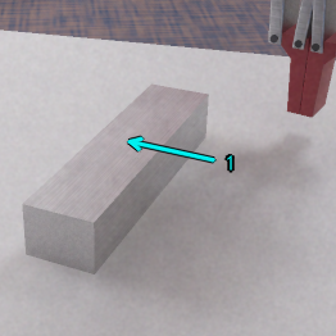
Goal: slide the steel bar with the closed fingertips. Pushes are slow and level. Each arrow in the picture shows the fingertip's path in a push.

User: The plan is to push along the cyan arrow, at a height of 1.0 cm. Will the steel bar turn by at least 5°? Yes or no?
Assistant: Yes
